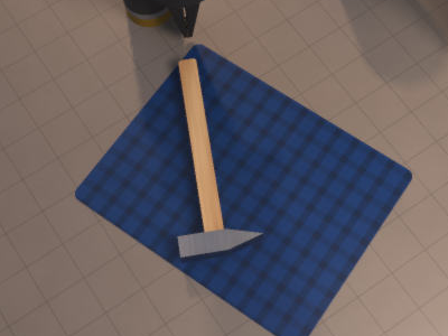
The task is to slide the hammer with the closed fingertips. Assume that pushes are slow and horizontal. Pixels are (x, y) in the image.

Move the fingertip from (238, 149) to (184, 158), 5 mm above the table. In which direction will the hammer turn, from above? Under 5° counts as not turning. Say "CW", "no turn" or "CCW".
CCW
